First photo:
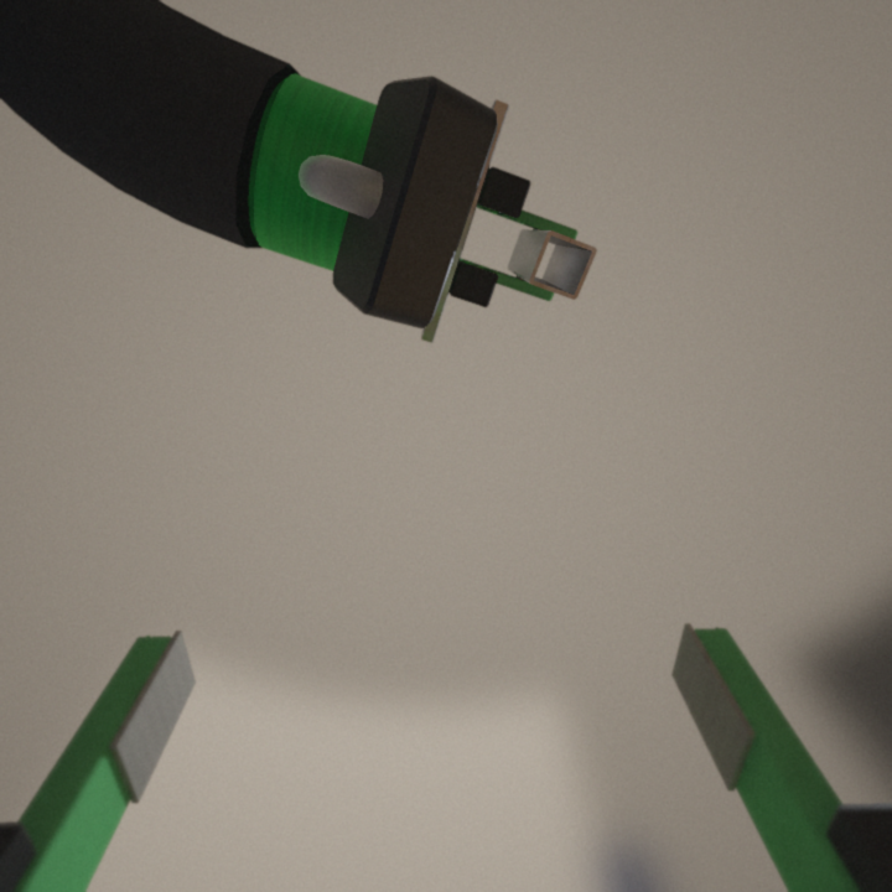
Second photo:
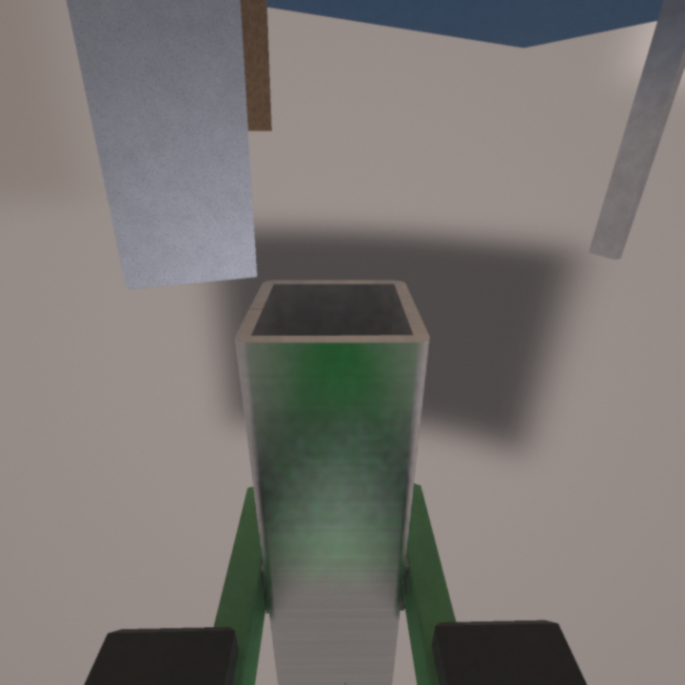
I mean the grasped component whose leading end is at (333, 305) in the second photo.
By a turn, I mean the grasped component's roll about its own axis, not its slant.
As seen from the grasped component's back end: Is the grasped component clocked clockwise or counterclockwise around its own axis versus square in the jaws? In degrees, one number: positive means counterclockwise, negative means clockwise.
1
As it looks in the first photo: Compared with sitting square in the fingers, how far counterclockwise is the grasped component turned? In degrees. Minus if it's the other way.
-1
